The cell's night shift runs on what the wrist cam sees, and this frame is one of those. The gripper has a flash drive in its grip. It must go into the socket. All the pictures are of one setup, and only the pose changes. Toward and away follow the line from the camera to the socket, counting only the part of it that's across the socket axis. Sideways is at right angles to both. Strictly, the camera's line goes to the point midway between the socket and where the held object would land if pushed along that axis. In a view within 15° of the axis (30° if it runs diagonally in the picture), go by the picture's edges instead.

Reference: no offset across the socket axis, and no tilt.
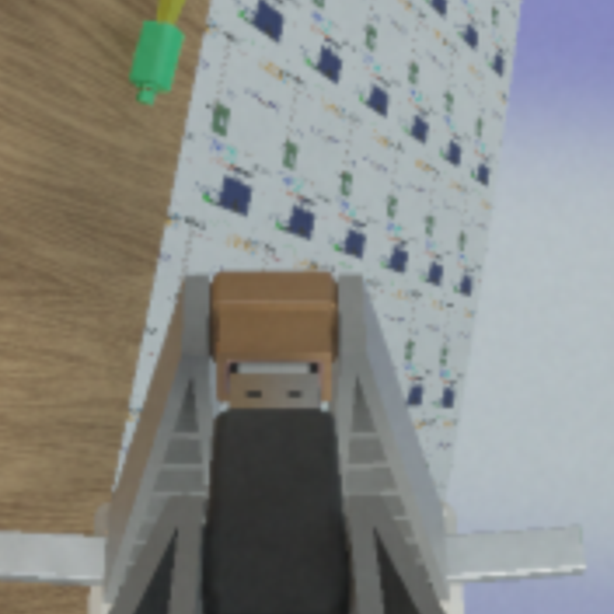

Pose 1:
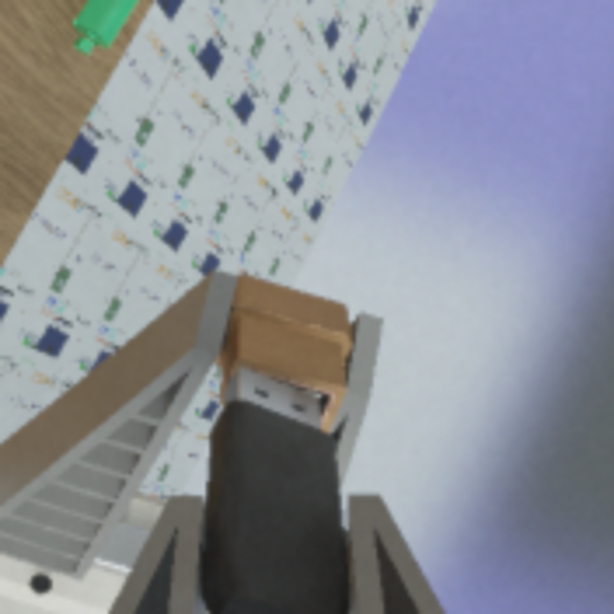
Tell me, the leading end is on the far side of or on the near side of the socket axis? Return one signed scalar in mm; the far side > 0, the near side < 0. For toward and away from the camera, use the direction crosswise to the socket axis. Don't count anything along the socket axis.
-0.6
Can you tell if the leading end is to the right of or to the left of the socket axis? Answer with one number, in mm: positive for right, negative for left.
-1.4
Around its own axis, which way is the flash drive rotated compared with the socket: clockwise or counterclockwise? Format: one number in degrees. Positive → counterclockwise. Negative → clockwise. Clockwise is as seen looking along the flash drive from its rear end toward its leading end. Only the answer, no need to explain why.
-7
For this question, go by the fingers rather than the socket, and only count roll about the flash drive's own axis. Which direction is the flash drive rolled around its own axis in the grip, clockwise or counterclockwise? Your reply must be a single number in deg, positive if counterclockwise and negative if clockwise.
-26
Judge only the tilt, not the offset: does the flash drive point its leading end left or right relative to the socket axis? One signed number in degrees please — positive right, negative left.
0
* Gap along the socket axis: 0.3 mm

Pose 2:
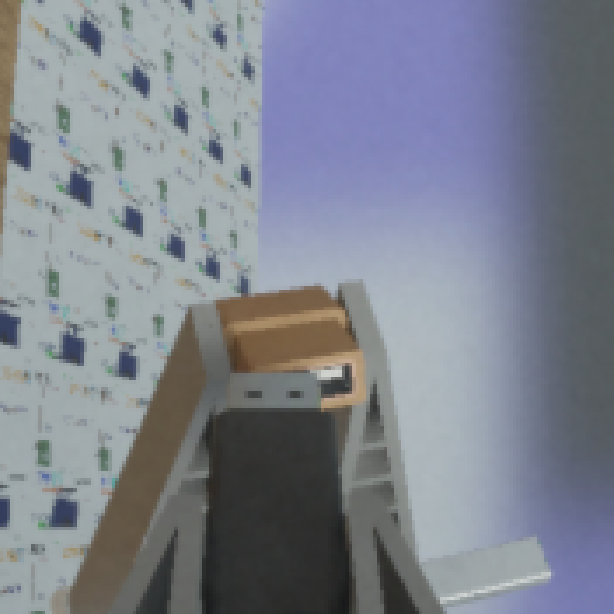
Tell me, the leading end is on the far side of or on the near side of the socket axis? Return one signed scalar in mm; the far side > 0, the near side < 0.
-3.2
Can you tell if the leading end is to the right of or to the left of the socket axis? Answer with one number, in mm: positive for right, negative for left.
-4.2
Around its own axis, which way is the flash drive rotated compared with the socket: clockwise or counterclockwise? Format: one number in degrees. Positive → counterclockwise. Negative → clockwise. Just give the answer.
-3
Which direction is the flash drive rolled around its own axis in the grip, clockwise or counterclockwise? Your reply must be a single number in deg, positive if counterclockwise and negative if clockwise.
0
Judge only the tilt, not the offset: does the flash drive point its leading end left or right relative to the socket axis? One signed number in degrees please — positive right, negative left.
14
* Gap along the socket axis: 1.6 mm
